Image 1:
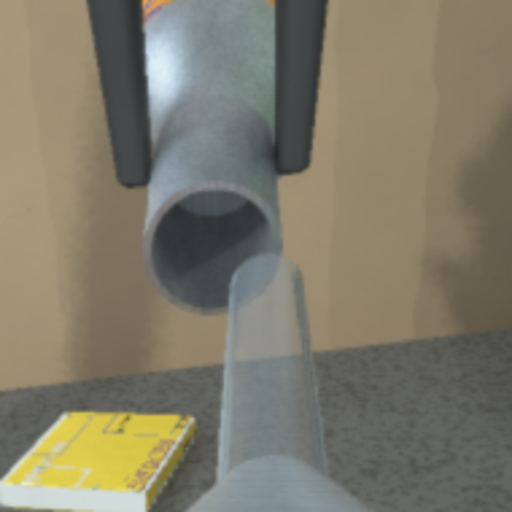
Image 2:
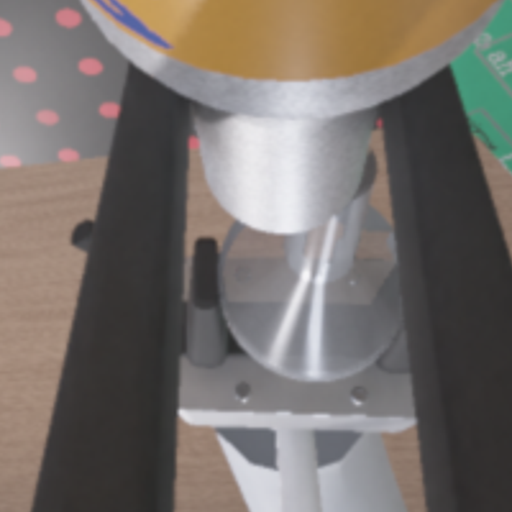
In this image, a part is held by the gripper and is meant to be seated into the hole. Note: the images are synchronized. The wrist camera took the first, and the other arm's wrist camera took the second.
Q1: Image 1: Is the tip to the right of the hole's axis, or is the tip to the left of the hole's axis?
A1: right
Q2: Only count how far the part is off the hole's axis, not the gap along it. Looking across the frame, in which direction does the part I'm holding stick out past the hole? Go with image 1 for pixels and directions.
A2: To the right.
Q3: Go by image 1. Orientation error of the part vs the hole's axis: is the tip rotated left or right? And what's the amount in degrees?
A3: right, 1°
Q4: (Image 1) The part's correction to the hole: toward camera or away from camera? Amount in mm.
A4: Toward camera, 2.1 mm.
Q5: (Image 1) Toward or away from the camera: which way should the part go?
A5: Toward the camera
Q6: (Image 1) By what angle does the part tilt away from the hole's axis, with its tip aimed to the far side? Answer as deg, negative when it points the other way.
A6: -2
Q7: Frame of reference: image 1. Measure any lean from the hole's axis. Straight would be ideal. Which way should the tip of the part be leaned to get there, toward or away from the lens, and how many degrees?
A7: Away from the lens, 2°
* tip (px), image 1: (266, 288)
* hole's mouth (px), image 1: (212, 251)
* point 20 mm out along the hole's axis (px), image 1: (211, 315)
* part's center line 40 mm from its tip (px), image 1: (271, 452)
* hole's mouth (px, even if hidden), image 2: (282, 155)
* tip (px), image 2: (338, 165)
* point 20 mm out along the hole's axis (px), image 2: (281, 201)
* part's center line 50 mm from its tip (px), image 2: (319, 247)
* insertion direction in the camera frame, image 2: [-0.12, -0.47, -0.87]
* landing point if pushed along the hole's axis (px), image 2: (342, 141)
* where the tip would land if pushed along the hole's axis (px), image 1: (265, 259)
